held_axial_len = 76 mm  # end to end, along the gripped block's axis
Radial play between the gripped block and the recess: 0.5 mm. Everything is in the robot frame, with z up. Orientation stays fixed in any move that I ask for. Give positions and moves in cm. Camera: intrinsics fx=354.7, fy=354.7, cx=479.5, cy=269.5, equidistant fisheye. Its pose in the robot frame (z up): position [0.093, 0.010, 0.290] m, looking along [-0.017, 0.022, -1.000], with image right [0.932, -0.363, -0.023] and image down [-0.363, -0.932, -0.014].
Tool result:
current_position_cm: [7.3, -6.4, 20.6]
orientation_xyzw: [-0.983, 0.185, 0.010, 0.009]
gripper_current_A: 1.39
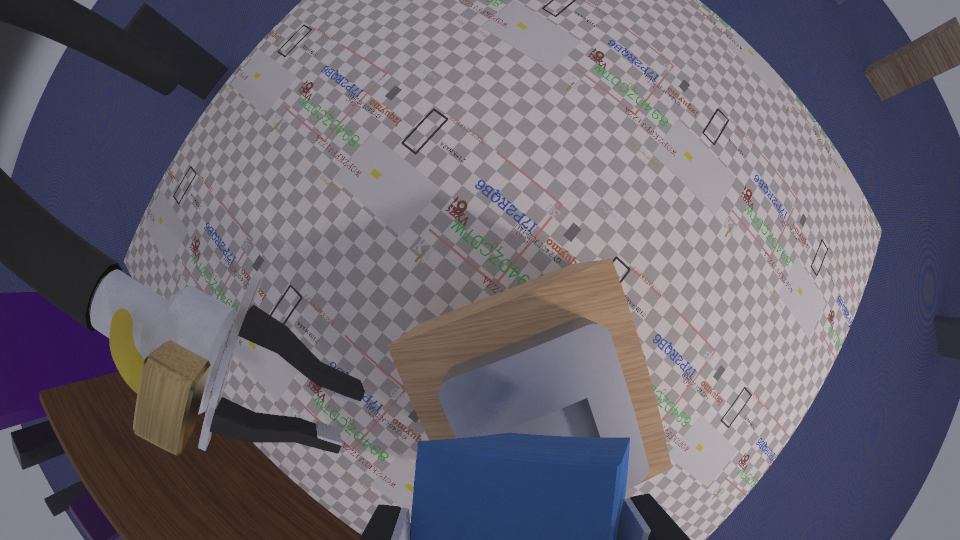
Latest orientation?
[-0.983, 0.185, 0.010, 0.009]
